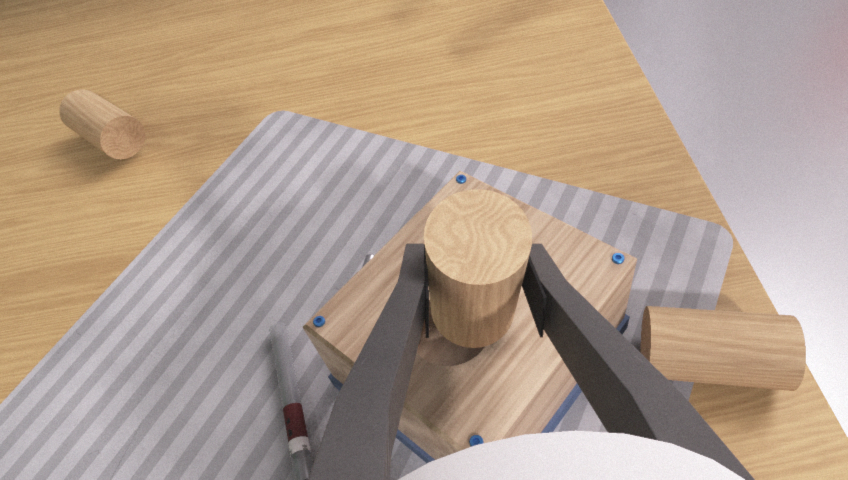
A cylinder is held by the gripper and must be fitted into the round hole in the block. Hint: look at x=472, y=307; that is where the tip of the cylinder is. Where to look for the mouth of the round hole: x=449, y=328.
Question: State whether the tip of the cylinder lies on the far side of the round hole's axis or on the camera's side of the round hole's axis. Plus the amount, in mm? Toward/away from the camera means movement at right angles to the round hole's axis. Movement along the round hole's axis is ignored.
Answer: far side, 1 mm
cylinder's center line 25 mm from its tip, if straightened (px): x=466, y=269
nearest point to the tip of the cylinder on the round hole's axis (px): x=446, y=314
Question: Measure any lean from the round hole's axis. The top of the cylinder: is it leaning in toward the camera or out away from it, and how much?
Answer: In toward the camera, 10.9 degrees
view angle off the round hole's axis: 29.9°
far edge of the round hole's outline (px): x=443, y=295
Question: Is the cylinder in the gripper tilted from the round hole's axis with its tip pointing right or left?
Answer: left
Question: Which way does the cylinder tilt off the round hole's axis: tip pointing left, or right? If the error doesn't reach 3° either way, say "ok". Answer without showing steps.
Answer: left
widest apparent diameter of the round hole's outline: 81 px
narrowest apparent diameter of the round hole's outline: 71 px
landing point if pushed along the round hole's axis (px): x=475, y=322
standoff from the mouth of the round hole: 11 mm
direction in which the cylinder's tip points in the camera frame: [0.05, 0.46, 0.89]
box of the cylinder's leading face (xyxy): [430, 269, 514, 347]
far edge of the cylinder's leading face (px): x=465, y=270
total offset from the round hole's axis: 10 mm
